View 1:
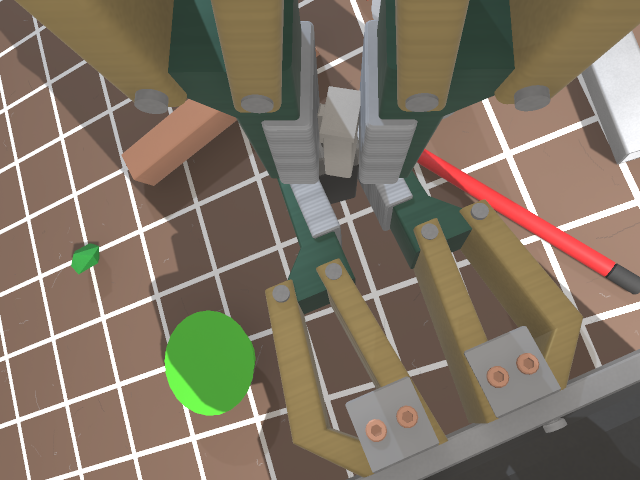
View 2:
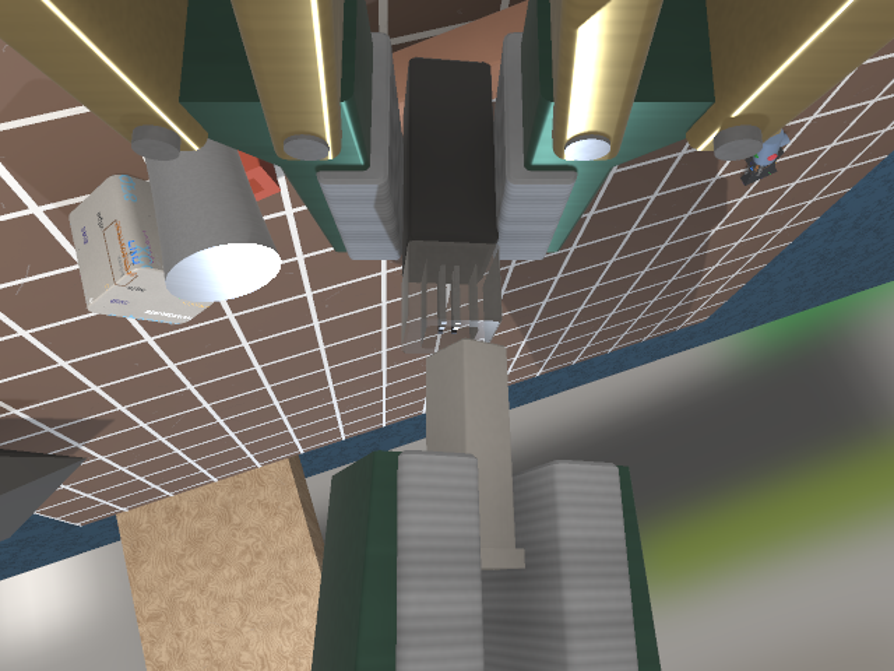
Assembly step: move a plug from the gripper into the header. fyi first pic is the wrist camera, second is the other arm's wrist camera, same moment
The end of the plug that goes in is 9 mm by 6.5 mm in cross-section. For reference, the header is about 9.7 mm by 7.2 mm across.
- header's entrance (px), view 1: (330,129)
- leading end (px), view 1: (340,160)
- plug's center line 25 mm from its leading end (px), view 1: (341,113)
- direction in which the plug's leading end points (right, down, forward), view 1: [0.04, 0.22, 0.97]
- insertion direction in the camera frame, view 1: [0.04, 0.22, 0.97]
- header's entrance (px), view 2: (449,338)
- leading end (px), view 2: (465,351)
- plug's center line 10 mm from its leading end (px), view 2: (467,431)
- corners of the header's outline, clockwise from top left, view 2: (427,325), (479,327), (469,349), (420,348)
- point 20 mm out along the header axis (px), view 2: (451,481)
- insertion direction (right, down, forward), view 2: [-0.02, -0.94, 0.34]
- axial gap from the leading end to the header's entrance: 6 mm
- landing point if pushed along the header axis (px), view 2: (464,308)
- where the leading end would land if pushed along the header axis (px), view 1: (340,168)
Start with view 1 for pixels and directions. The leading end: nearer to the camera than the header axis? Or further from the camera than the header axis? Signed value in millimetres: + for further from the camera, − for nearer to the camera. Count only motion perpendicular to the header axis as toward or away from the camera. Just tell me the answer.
-11
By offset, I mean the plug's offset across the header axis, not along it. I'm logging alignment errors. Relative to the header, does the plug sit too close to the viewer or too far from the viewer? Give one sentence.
It sits too close to the viewer.
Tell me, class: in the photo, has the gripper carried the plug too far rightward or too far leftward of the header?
It has carried it too far rightward.
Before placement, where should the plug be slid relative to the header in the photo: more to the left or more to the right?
It should be slid more to the left.
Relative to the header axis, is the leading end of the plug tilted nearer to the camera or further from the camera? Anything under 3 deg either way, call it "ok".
ok
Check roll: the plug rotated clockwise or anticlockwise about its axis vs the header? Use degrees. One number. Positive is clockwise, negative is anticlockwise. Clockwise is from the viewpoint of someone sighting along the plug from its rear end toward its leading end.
+26
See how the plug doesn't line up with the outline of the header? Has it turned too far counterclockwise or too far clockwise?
clockwise
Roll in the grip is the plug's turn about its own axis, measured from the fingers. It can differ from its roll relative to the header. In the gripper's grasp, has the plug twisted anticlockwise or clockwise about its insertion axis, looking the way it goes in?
Clockwise
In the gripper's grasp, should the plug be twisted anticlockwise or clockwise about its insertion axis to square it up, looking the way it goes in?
Anticlockwise
